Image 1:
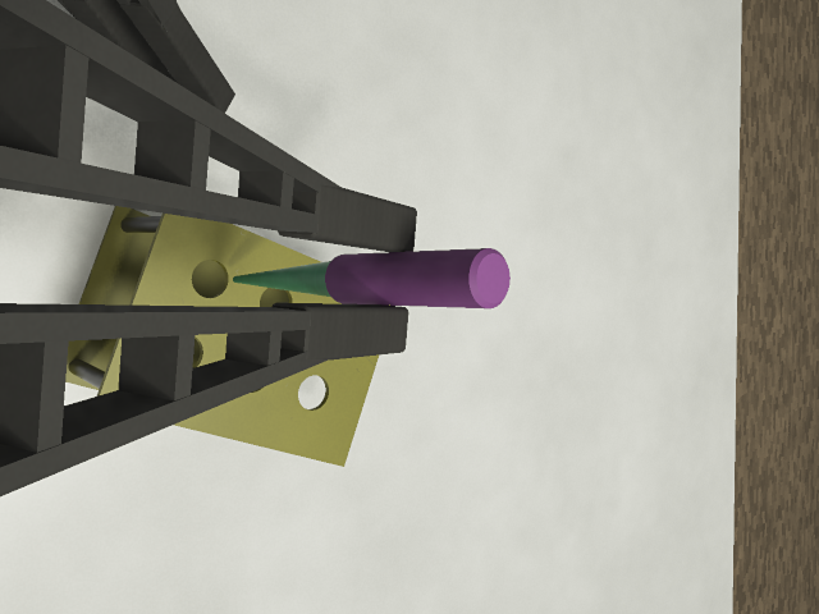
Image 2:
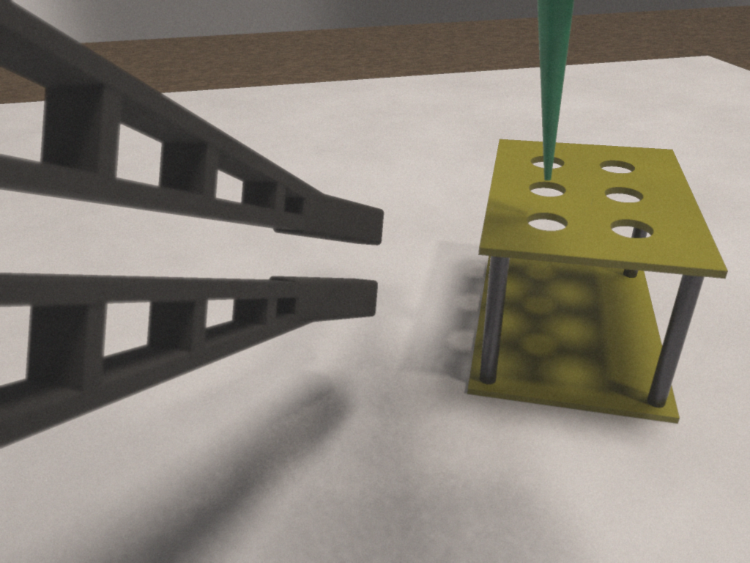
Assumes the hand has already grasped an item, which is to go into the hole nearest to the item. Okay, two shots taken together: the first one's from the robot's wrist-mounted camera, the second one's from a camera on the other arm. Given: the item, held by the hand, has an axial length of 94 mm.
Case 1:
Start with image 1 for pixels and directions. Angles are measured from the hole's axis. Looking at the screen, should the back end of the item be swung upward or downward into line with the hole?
downward

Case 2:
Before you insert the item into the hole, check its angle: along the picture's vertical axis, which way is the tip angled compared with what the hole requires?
Down

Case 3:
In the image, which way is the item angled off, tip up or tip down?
Tip down

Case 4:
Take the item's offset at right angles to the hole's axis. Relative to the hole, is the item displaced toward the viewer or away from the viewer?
Away from the viewer

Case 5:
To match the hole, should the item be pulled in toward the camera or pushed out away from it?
Pulled in

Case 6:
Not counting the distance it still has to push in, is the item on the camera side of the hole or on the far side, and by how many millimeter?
On the far side, 2.5 mm.

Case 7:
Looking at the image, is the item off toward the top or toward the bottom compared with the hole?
It's off toward the top of the image.

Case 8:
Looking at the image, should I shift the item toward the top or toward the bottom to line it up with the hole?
Shift it toward the bottom of the image.

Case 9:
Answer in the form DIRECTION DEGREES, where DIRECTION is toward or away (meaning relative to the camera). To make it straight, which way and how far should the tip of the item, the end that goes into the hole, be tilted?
away 5
